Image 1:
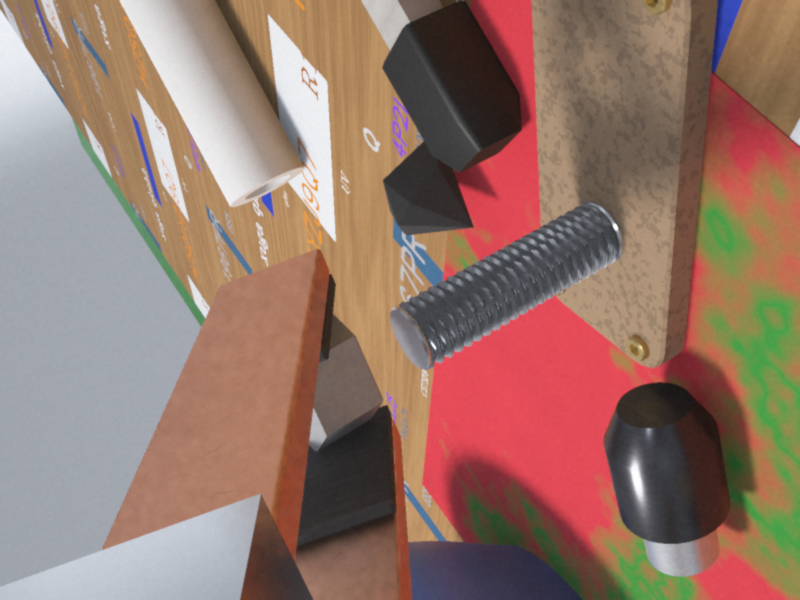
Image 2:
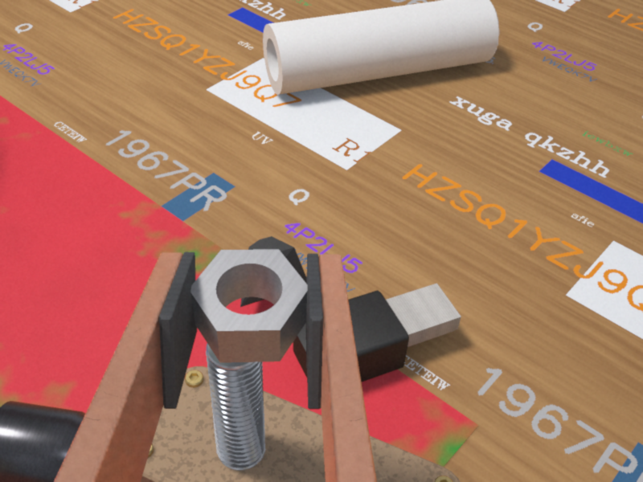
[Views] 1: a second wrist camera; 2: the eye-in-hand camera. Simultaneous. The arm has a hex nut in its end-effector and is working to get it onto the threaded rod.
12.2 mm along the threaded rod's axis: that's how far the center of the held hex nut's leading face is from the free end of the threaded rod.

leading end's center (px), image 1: (343, 358)
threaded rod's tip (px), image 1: (408, 339)
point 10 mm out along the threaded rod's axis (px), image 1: (356, 369)
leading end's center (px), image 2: (250, 321)
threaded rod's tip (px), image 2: (233, 345)
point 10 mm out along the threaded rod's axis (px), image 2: (231, 314)
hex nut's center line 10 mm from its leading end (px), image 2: (249, 289)
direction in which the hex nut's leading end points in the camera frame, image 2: [-0.04, 0.67, 0.74]
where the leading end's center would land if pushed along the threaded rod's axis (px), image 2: (252, 359)
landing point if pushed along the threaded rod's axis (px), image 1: (409, 322)
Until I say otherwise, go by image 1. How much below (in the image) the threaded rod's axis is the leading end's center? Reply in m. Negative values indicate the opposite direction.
-0.0024
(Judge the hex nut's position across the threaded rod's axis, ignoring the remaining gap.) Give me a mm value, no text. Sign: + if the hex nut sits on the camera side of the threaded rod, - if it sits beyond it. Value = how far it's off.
4.8
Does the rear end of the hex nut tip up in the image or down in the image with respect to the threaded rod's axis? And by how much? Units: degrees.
down, 1 degree
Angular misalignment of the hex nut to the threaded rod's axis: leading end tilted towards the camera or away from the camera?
away
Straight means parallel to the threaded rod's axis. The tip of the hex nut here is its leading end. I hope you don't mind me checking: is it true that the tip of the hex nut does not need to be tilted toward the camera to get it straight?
No
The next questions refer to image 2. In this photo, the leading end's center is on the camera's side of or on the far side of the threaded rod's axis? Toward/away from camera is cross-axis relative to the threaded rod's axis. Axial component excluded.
camera's side
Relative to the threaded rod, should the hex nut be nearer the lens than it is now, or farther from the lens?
Farther
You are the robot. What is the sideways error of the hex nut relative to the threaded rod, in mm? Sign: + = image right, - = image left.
+3.6 mm
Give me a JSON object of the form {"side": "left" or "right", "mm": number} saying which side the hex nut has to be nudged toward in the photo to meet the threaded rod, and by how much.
{"side": "left", "mm": 3.6}
